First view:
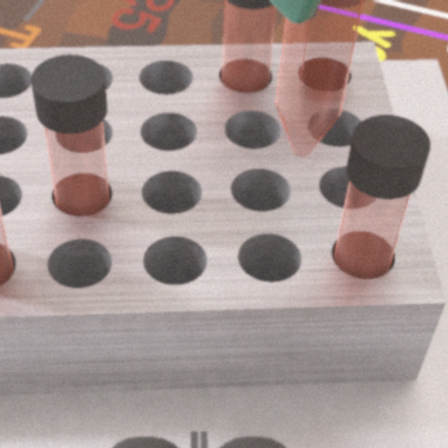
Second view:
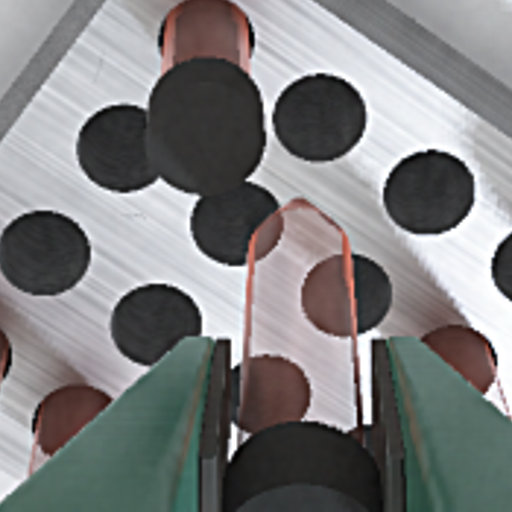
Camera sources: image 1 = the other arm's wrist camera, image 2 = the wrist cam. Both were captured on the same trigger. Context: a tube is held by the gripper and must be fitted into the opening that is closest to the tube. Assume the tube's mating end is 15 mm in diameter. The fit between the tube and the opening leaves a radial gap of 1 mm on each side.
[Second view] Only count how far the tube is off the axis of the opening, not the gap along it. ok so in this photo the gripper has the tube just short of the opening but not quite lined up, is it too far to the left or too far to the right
too far to the left

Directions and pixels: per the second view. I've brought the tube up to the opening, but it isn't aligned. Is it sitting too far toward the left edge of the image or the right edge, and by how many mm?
The left edge, 5.6 mm

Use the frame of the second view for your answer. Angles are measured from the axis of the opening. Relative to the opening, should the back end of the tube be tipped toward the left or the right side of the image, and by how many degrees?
Toward the right side, 3.3 degrees

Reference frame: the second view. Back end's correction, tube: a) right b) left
a

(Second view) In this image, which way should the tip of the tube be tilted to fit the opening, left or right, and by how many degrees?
Left, 3.3 degrees

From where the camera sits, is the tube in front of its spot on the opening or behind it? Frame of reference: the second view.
in front
